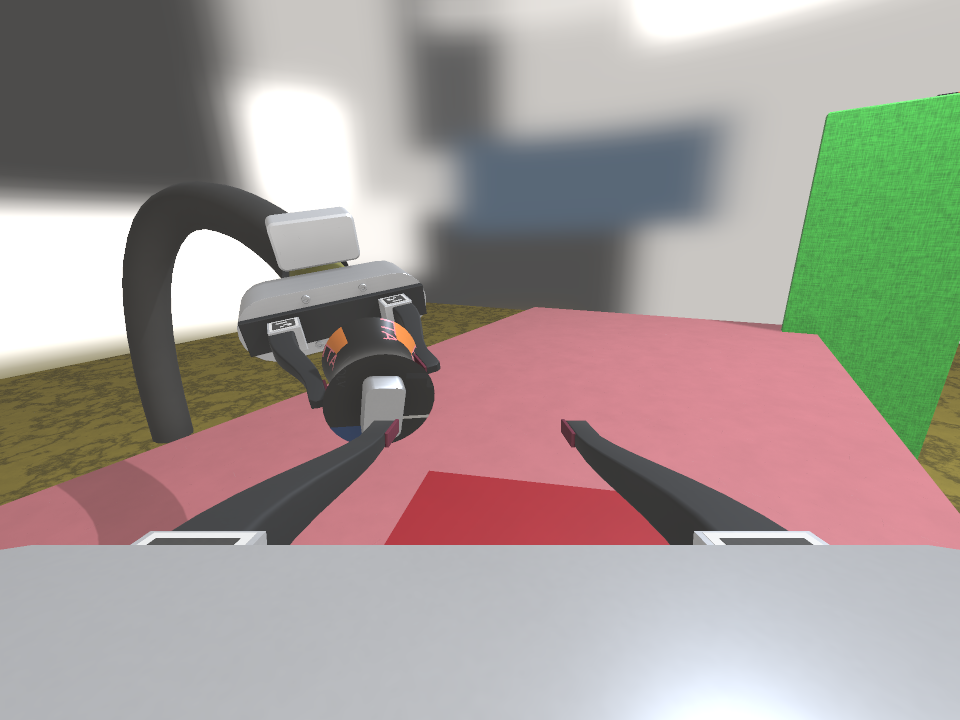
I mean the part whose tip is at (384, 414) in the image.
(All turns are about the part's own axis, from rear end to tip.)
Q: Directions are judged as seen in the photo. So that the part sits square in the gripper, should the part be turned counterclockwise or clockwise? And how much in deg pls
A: 14° counterclockwise
